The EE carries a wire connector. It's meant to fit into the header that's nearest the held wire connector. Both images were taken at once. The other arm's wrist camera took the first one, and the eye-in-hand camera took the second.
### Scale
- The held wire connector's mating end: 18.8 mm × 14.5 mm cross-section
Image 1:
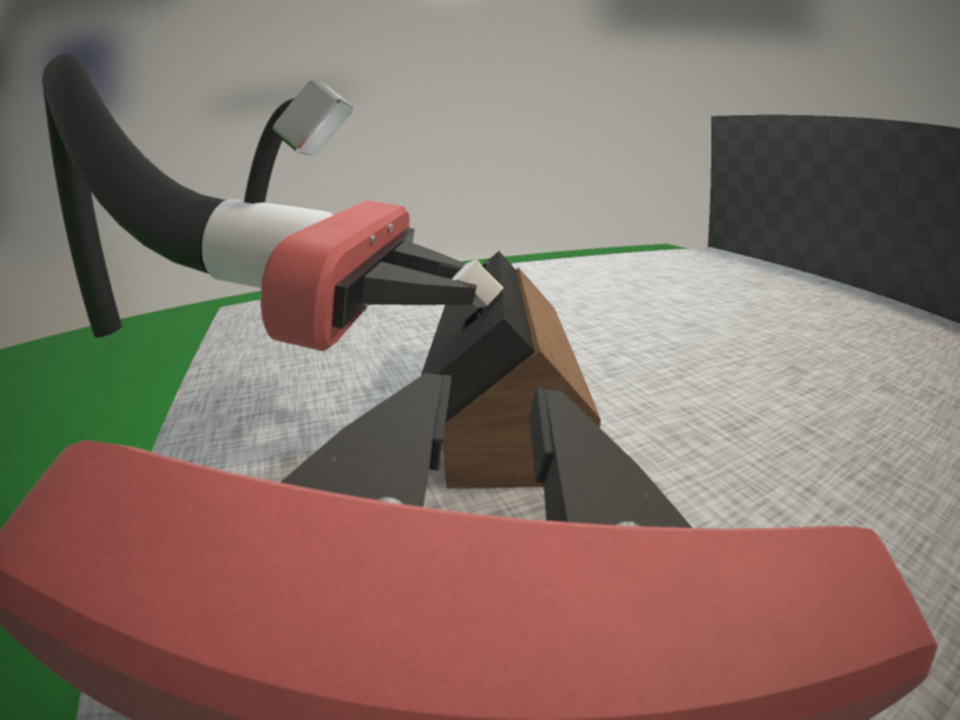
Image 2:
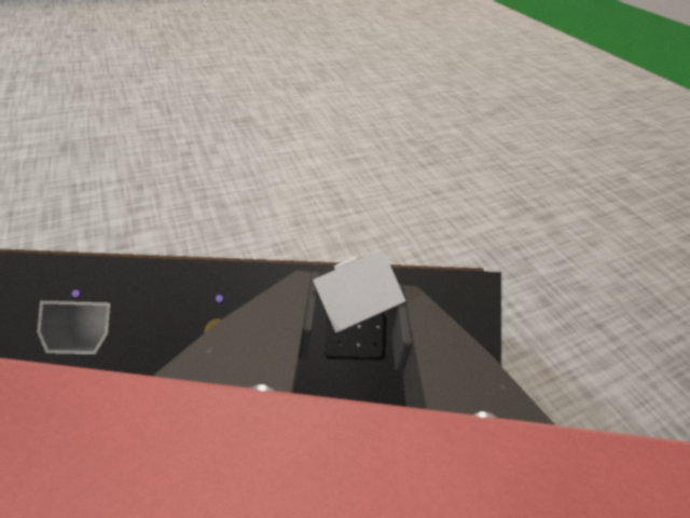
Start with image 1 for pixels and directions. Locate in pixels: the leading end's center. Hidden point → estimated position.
(489, 297)
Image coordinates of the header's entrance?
(472, 318)
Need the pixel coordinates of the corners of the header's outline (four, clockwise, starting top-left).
(463, 321), (482, 304), (482, 314), (461, 332)
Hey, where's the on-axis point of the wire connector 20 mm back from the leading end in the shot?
(464, 273)
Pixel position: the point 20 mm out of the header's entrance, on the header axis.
(448, 292)
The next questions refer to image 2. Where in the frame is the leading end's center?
(351, 289)
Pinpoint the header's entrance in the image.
(356, 335)
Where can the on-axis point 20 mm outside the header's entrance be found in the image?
(362, 342)
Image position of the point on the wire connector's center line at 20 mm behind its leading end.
(358, 290)
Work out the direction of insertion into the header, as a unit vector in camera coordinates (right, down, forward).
[-0.06, 0.09, 0.99]
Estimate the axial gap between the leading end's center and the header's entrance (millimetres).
2 mm
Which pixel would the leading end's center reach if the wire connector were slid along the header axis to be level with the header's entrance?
(350, 289)
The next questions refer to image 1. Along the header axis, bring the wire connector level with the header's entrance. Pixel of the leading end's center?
(492, 300)
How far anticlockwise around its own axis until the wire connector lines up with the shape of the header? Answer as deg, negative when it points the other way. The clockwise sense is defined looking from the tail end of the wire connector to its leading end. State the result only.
-26
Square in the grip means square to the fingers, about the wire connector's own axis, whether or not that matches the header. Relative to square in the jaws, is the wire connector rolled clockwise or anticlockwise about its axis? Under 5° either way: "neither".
anticlockwise
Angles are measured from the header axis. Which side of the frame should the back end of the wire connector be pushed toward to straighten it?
Right
